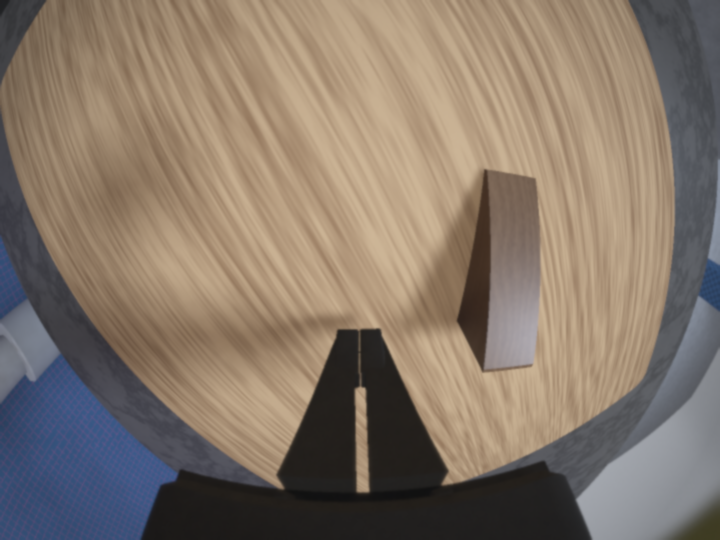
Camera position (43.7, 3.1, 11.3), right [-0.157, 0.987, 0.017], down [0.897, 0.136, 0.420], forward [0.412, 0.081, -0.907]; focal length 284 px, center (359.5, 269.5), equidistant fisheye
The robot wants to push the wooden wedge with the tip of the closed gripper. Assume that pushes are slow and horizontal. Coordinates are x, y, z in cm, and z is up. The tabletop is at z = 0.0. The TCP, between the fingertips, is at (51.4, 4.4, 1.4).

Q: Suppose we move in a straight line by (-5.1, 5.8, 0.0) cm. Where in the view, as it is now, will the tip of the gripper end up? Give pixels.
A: (514, 249)

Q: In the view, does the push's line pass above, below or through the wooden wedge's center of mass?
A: Above it

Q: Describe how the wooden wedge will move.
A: It slides, and turns clockwise by about 30° (seen from above).
